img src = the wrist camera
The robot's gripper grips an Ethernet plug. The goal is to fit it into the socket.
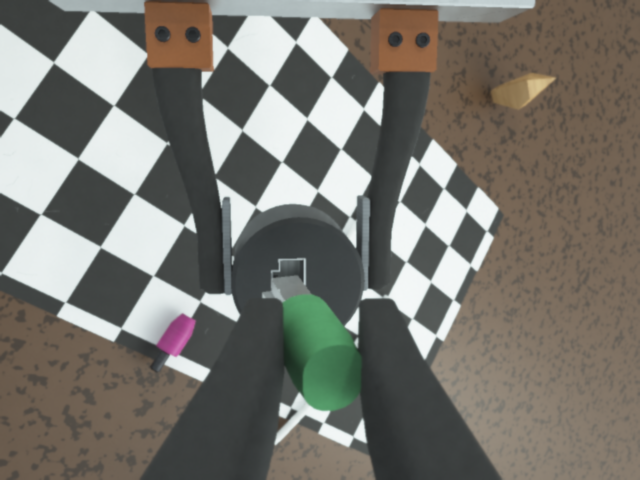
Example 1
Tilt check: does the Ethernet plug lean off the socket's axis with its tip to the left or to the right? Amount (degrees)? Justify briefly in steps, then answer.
Tip at (284, 298)
30 mm back along its center line: (321, 358)
If it were straight, that would be at (293, 348)
The difference has a component of 24.7 px to the right
At about 5.18 px/mm, that's 24.7 / 5.18 = 4.8 mm
Its back end leans asin(4.8 / 30) = 9° that way, so its tip points to the left
=> Left, 9 degrees
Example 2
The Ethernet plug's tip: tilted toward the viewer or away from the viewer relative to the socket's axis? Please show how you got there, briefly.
If it were straight, the Ethernet plug would be seen about 19° from end-on
It's seen about 27° from end-on
Its back end leans 27 - 19 = 8° away from the viewer, so its tip points toward the viewer
=> Toward
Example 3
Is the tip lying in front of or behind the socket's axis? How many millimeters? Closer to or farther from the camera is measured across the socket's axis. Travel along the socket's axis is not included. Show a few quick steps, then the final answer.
Tip at (284, 298), socket at (292, 279)
Gap along the axis ≈ 25.9 mm
Pushed straight in, it lands at (279, 270)
Its miss has a component of 12.3 px toward the viewer
Scale that way ≈ 3.31 px/mm
Offset = 12.3 / 3.31 = 3.7 mm
=> In front, 3.7 mm
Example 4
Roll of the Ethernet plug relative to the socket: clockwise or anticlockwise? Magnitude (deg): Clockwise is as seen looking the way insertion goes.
Anticlockwise, 2 degrees
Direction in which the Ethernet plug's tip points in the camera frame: [-0.30, -0.30, 0.91]
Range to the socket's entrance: 16.2 cm
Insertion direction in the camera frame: [-0.12, -0.22, 0.97]
